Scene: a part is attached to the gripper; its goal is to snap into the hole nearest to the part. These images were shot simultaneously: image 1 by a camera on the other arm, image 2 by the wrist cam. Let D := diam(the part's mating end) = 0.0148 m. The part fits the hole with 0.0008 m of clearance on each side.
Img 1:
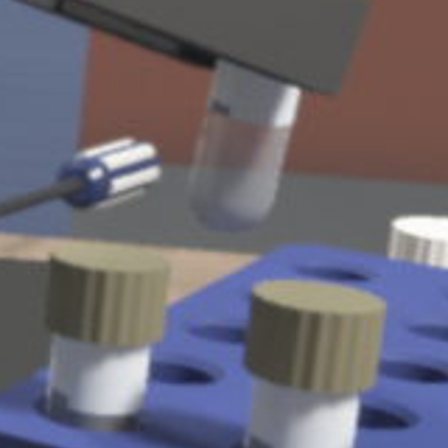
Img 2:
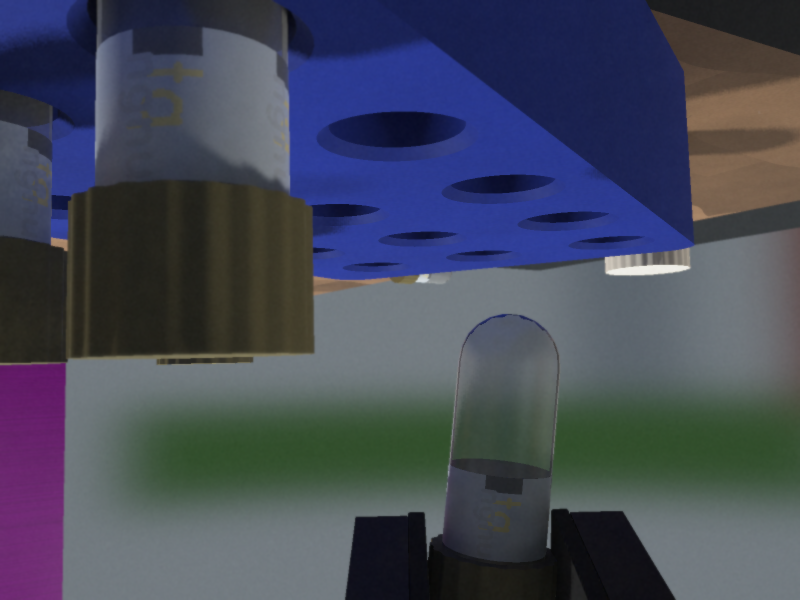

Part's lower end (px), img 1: [221, 229]
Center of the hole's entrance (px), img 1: [231, 330]
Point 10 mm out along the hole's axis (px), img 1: [238, 279]
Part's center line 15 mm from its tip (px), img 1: [240, 152]
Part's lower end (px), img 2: [513, 314]
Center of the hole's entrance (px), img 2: [502, 190]
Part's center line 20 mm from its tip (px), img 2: [501, 451]
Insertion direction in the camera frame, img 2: [-0.02, -1.00, 0.09]
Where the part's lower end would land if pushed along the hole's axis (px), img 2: [508, 182]
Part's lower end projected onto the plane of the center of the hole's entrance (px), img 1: [209, 332]

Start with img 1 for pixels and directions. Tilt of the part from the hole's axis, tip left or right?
Left

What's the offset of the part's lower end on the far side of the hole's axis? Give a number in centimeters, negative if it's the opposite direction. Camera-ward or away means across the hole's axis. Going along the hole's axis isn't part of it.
-0.3

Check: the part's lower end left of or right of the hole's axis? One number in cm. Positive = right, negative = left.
-0.4

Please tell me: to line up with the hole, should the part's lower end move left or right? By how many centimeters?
0.4 cm right

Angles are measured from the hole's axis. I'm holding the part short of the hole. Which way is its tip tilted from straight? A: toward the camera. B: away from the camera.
B

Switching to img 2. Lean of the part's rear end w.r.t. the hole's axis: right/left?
Left
